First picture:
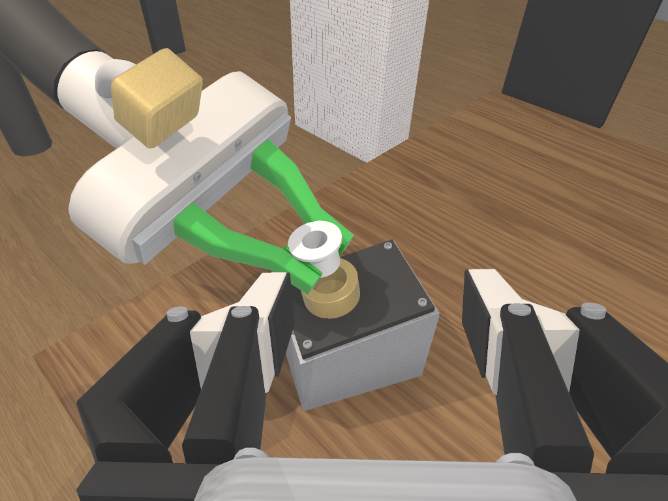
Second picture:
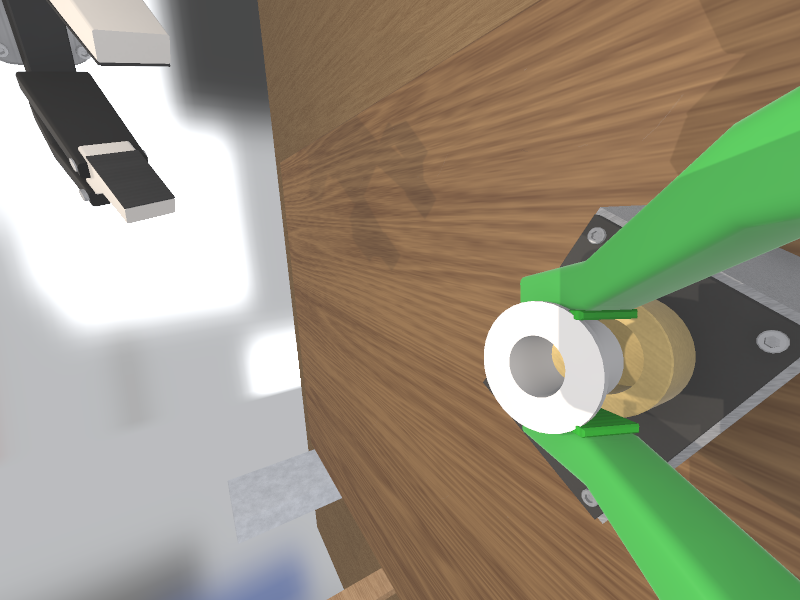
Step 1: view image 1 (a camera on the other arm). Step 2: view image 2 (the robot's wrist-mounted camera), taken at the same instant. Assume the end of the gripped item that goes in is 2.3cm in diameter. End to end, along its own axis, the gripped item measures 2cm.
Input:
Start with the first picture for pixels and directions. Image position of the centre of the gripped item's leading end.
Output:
(321, 263)
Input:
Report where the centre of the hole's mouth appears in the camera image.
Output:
(328, 278)
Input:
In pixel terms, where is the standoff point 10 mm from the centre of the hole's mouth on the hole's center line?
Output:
(325, 268)
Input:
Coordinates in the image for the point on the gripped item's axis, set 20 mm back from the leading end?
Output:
(314, 239)
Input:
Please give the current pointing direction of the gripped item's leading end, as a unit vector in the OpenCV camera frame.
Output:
[0.17, 0.69, 0.70]
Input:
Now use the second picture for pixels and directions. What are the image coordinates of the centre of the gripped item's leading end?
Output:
(577, 356)
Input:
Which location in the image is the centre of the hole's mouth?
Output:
(599, 354)
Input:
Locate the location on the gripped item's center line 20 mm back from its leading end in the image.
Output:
(535, 366)
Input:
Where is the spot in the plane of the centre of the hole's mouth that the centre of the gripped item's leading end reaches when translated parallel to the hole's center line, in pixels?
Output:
(604, 350)
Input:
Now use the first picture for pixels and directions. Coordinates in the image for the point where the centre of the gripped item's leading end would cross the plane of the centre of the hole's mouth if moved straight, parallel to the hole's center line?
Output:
(325, 279)
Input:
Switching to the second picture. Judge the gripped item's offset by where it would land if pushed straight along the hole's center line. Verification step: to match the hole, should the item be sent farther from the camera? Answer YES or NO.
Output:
YES
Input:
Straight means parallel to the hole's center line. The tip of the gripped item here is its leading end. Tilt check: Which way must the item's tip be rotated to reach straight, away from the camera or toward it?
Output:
The tip must be rotated 2.4° toward the camera.
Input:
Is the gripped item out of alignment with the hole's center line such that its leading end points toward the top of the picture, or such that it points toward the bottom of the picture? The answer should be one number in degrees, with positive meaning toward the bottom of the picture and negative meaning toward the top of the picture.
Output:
-0.6
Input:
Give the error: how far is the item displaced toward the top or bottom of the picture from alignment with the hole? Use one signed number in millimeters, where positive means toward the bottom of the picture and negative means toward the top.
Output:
-0.8 mm
